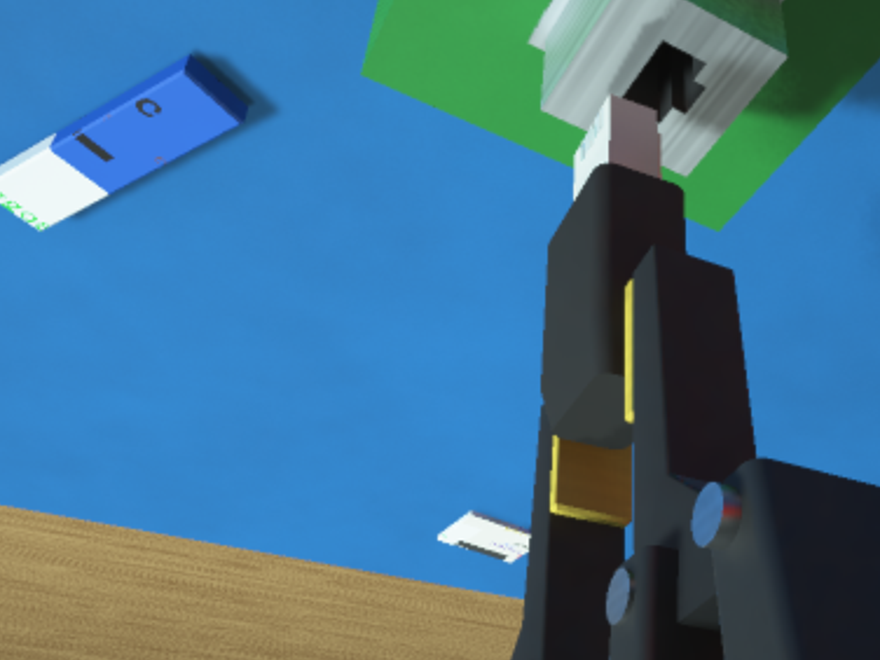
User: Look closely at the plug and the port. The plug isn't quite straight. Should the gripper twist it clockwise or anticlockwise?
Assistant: clockwise
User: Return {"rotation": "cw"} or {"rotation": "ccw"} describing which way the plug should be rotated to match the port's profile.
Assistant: {"rotation": "cw"}
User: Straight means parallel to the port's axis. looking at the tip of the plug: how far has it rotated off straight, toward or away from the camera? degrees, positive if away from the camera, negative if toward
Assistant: -3°
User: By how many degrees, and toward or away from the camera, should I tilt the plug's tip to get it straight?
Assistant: 3 degrees, away from the camera.
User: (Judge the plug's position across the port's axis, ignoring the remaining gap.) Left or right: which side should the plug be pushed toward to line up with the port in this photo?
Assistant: right
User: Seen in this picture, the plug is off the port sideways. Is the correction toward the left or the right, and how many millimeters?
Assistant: Toward the right, 6 mm
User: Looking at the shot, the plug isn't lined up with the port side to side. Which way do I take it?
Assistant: Right
